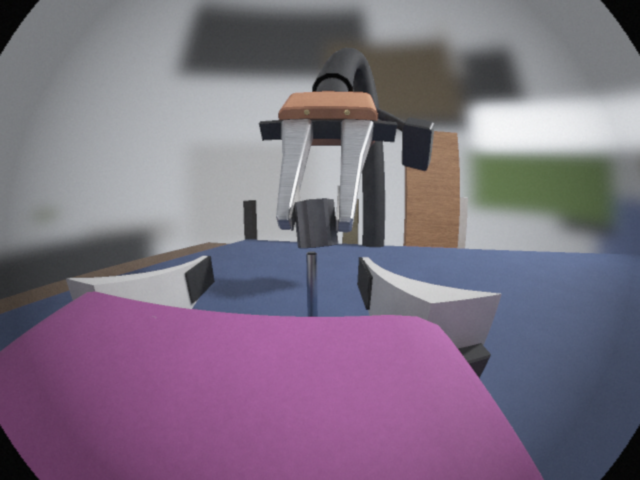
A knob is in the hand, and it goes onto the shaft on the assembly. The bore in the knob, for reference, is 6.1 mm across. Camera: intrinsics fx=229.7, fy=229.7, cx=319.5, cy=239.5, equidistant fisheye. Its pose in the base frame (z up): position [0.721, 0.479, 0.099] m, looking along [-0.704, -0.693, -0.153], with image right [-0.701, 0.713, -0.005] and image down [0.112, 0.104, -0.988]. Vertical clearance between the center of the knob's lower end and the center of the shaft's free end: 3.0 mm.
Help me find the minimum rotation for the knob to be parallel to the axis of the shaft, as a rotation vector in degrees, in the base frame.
[-9, 1, 0]
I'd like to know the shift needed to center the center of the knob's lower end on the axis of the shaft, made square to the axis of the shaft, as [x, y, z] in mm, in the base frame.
[2.8, -1.9, 0.0]
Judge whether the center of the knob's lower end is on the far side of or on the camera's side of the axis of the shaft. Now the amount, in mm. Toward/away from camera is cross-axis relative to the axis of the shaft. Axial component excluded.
Hard to tell from this view: somewhere between 5 mm to the camera's side and 6 mm to the far side. I'd look again from closer, or from another side.
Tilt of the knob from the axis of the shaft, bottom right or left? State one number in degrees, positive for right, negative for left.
5
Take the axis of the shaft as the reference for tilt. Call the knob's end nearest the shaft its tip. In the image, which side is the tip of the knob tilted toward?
Right
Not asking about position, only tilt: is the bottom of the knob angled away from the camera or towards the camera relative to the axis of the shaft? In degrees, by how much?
towards, 7°
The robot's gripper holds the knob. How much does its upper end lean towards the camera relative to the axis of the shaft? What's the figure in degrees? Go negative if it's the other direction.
-7
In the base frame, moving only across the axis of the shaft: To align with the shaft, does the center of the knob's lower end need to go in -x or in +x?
+x
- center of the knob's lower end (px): (318, 246)
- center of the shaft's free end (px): (311, 252)
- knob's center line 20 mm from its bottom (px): (314, 208)
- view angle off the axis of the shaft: 78°
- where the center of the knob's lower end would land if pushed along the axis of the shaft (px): (318, 251)
